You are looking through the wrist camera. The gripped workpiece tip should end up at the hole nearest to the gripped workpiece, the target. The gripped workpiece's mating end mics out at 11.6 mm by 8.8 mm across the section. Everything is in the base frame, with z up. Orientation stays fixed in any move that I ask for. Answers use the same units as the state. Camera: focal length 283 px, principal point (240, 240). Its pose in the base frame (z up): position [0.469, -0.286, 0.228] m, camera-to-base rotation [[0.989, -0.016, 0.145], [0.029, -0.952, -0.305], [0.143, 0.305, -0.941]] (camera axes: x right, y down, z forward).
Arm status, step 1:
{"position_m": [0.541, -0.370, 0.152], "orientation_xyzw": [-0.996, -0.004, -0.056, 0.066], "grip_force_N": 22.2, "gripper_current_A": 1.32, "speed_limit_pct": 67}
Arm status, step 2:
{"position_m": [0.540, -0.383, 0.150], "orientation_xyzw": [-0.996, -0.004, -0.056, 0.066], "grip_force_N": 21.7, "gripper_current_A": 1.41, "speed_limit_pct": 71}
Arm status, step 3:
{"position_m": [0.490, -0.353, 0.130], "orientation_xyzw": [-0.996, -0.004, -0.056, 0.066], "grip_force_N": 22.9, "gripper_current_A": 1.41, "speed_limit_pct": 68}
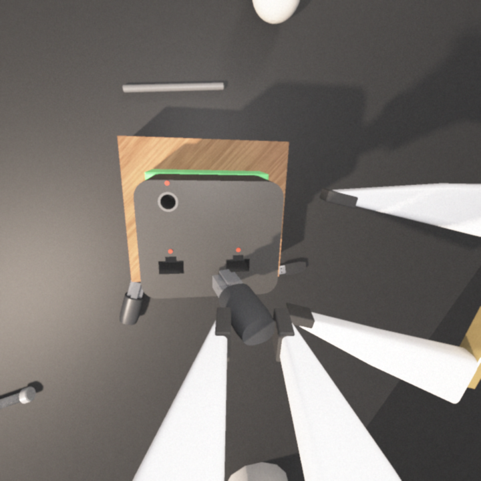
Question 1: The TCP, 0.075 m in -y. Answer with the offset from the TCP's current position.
[0.000, -0.075, 0.000]
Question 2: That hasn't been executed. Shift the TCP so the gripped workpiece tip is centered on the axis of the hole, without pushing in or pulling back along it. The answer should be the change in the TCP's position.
[0.007, 0.006, 0.000]
